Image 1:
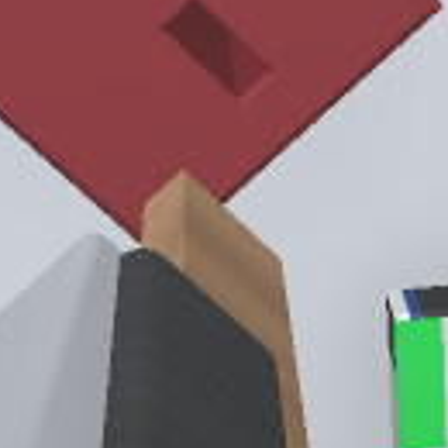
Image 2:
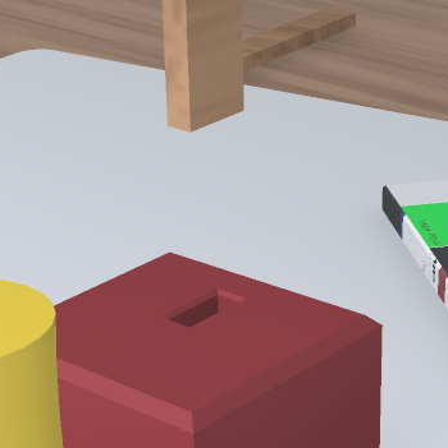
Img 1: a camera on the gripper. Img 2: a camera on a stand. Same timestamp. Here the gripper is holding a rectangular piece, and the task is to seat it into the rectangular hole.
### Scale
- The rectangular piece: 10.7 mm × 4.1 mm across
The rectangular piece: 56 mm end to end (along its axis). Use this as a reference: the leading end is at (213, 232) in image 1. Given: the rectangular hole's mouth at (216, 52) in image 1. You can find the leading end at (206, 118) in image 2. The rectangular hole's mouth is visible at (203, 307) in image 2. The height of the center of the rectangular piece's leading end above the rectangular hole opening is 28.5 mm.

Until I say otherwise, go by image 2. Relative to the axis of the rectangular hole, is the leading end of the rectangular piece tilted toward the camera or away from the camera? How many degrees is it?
away, 1°

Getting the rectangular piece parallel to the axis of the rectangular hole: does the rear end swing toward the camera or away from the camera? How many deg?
away, 1°

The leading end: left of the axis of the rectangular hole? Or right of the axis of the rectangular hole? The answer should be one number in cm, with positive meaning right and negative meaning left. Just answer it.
0.14

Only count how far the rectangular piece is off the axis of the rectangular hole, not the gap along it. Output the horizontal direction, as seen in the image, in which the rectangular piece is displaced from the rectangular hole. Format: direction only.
right

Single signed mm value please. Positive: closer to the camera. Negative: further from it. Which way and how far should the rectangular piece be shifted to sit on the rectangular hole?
-1.6

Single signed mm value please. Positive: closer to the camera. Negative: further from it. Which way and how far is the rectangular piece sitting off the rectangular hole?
1.6
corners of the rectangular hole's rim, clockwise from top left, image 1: (163, 31), (194, 2), (269, 73), (238, 102)
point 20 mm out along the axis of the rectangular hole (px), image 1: (228, 156)
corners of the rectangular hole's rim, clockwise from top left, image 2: (166, 316), (217, 290), (240, 298), (189, 324)
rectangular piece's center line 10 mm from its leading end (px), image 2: (203, 44)
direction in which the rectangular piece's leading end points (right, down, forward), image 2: [0.04, 0.85, 0.52]
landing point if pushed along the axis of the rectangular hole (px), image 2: (213, 311)
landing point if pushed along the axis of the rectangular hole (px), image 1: (200, 65)

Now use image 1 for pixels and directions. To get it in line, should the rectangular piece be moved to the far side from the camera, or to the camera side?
To the camera side, 1.2 mm.

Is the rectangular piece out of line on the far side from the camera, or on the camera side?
On the far side from the camera, 1.2 mm.
